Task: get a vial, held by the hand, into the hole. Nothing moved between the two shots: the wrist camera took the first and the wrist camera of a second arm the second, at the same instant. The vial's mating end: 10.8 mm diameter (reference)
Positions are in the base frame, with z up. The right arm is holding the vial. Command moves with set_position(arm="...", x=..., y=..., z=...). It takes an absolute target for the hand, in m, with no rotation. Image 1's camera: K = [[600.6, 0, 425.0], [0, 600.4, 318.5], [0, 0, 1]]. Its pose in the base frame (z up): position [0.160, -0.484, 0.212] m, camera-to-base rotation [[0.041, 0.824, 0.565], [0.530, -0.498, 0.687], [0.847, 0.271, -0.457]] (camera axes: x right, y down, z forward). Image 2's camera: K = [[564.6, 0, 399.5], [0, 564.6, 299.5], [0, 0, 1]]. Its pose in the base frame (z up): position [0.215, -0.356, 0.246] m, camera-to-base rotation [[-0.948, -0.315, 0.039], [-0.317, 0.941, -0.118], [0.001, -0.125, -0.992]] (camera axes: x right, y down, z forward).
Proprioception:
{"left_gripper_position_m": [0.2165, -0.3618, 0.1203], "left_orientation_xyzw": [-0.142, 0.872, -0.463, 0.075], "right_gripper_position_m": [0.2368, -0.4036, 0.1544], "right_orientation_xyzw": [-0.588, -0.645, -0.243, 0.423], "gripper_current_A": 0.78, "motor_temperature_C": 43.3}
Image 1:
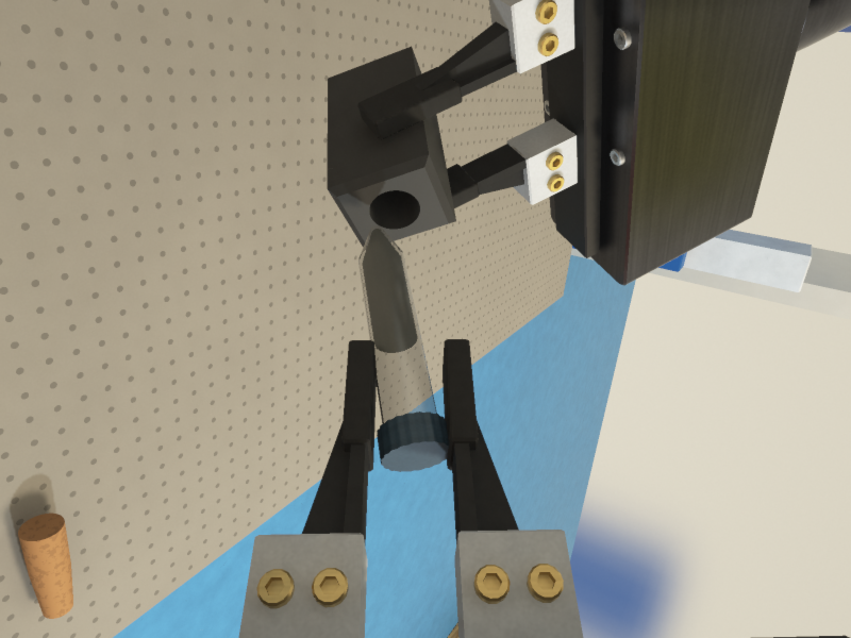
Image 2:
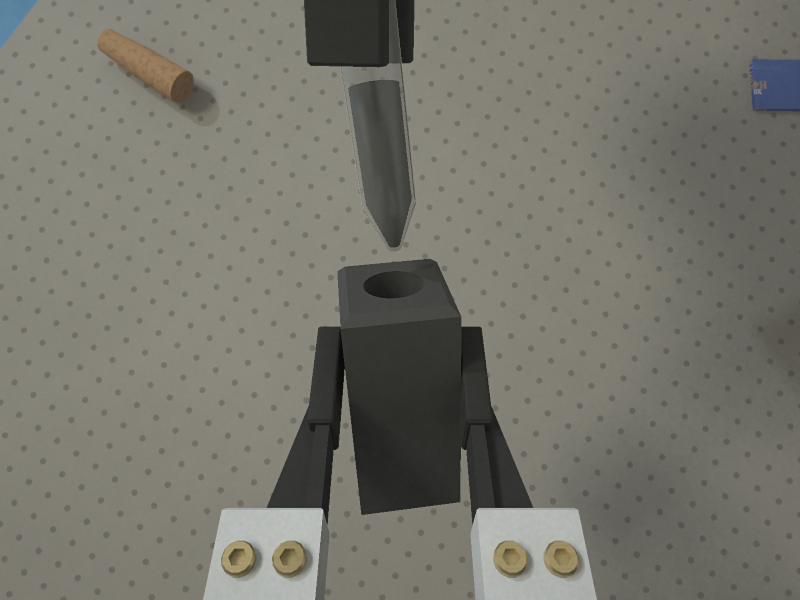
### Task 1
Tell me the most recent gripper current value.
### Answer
0.78 A

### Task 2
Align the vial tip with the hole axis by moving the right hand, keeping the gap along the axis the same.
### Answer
set_position(arm="right", x=0.2364, y=-0.4007, z=0.1584)
